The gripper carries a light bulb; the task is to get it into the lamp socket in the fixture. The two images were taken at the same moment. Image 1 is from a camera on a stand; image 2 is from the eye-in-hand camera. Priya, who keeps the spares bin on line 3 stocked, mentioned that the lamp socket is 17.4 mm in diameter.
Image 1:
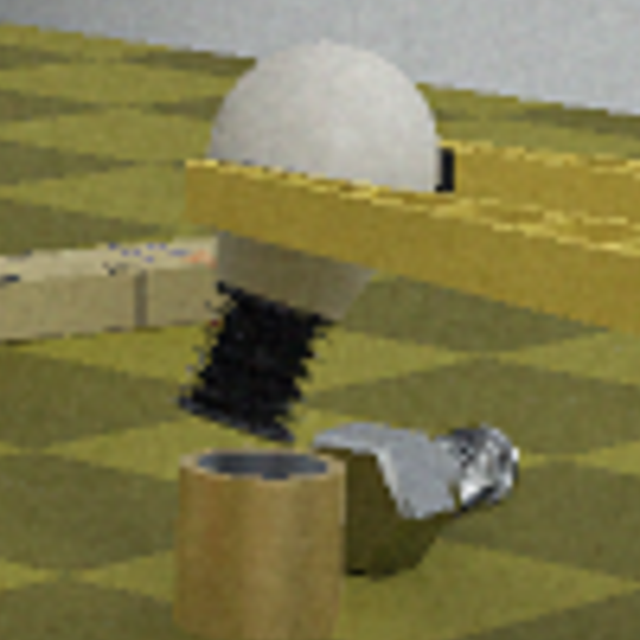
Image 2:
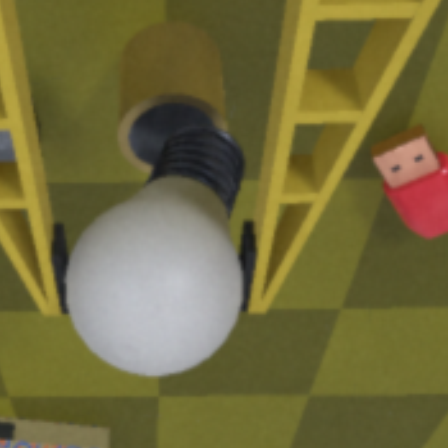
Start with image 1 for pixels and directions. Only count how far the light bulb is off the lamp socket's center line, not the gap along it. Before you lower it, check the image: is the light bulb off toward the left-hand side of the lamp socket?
Yes

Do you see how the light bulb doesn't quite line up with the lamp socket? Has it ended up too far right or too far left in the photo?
It's ended up too far left.

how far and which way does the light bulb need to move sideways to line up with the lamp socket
4 mm right

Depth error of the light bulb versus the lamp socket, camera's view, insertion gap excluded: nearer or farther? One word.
nearer

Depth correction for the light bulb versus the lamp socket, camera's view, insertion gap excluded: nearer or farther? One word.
farther

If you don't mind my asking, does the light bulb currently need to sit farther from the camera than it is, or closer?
farther

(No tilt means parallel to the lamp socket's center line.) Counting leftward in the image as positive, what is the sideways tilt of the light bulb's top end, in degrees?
-16°

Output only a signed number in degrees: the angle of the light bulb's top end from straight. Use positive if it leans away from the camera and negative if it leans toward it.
8
